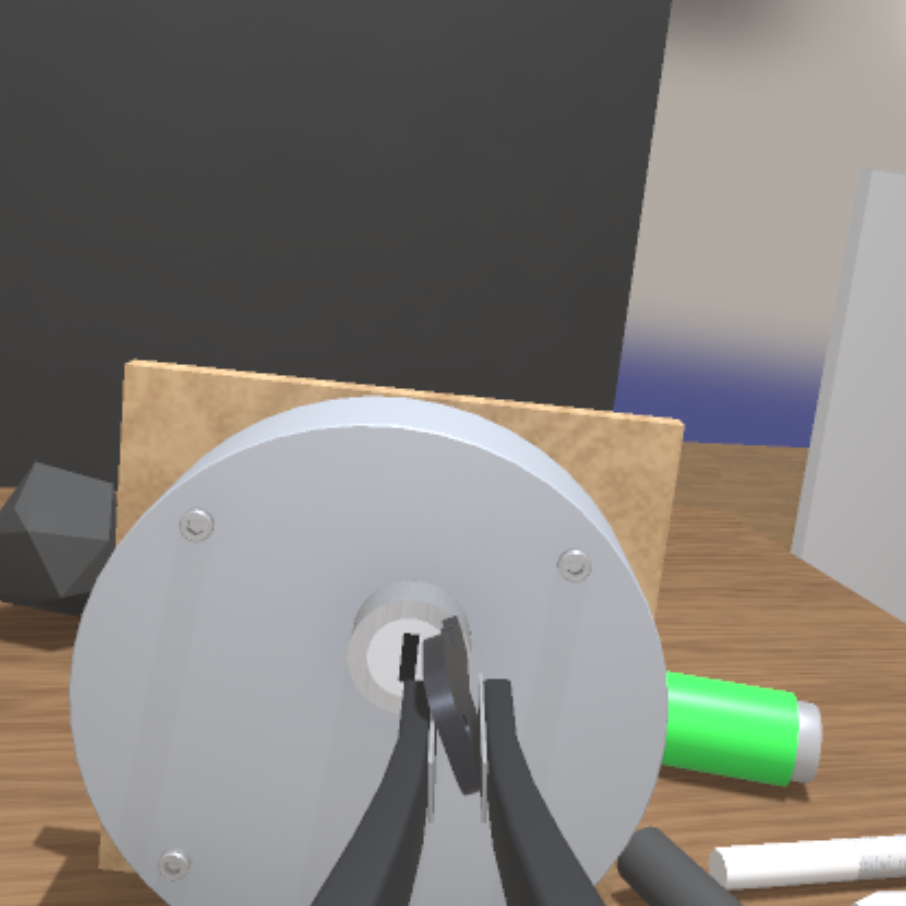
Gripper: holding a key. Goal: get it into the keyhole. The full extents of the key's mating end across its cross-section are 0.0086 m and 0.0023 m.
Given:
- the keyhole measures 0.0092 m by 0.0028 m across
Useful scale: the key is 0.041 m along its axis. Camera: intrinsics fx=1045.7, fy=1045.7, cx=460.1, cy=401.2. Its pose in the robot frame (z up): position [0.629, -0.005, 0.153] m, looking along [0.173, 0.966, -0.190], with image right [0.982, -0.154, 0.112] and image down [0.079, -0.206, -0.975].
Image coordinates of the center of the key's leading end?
(452, 624)

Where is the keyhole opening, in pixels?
(408, 658)

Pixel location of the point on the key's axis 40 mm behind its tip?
(456, 742)

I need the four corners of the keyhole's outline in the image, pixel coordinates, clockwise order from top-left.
(403, 632), (419, 634), (414, 683), (398, 681)

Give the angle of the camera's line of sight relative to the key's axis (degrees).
23°

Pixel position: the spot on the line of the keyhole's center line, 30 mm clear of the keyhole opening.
(399, 746)

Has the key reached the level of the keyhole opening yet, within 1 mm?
yes

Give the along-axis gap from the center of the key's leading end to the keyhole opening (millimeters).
0 mm

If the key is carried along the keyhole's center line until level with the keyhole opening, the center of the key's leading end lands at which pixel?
(452, 623)

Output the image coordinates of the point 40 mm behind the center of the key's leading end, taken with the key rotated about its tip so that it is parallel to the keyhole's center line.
(451, 742)

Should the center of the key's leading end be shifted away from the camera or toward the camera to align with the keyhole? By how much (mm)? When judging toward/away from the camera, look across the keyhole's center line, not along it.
away, 7 mm

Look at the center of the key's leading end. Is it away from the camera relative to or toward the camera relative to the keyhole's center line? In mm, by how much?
toward, 7 mm

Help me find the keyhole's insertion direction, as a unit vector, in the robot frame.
[0.15, 0.99, 0.00]

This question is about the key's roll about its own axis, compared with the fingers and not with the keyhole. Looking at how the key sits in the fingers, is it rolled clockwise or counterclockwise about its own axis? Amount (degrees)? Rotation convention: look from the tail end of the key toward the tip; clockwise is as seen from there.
counterclockwise, 18°

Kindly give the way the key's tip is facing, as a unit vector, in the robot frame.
[0.13, 0.99, 0.00]

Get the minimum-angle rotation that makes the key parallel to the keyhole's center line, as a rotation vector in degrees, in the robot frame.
[0, 0, -1]

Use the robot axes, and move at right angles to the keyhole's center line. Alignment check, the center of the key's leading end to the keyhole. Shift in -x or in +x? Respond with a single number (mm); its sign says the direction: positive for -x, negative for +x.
7

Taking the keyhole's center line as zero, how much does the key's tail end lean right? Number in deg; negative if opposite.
1

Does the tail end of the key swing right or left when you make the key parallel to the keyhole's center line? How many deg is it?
left, 1°

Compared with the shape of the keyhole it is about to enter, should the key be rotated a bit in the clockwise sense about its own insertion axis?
Yes
